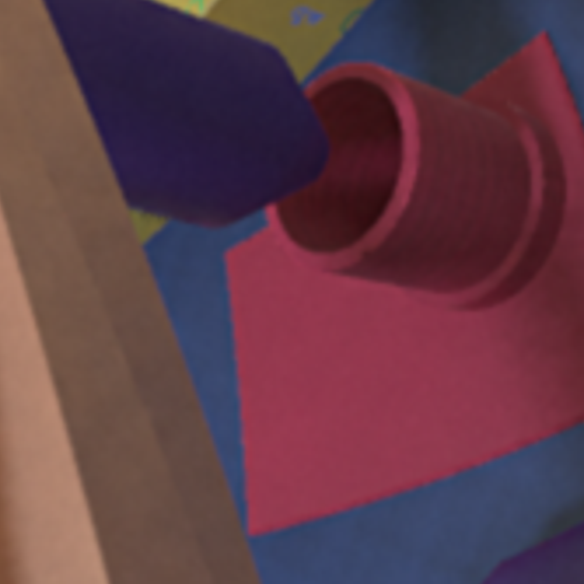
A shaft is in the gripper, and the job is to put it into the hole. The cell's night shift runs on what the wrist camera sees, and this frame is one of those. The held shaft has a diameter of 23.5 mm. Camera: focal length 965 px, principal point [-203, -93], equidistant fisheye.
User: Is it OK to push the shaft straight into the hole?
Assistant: Yes. It's lined up and straight, so push it straight in.

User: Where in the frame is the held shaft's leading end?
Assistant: [307, 156]

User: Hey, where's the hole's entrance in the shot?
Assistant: [335, 164]

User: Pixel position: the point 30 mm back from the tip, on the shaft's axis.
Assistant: [127, 100]

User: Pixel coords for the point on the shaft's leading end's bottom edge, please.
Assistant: [298, 185]

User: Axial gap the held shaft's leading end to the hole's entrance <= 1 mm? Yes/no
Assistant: no

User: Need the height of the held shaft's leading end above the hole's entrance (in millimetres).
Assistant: 5.5 mm

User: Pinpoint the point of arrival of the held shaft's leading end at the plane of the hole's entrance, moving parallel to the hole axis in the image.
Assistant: [335, 164]
